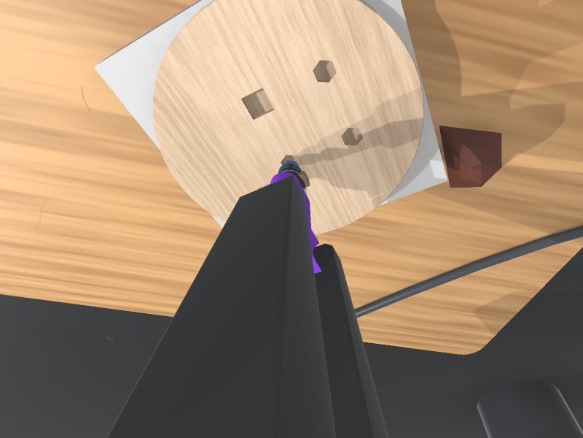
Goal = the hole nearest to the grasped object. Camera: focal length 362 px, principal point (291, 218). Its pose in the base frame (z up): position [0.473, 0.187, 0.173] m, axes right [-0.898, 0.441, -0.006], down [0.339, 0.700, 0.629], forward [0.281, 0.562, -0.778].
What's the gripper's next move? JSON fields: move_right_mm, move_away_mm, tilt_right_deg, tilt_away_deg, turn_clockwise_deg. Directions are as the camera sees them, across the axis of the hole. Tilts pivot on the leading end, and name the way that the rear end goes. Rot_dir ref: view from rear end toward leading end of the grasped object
{"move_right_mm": 0.0, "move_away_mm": 0.0, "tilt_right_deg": 0, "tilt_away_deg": 0, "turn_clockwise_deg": 0}
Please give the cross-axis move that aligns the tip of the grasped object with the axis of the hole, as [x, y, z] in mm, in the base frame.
[0.0, -0.1, 0.0]
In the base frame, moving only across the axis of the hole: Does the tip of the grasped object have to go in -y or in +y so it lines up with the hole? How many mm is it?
-y, 0.1 mm
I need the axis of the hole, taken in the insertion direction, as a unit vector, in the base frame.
[0.00, 0.00, -1.00]
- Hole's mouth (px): (290, 163)
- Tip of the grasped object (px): (290, 166)
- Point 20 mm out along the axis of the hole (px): (290, 193)
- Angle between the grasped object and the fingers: 0 degrees
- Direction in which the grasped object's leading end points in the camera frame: [0.00, -0.63, 0.78]
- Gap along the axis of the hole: 2.6 mm
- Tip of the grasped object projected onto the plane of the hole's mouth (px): (290, 163)
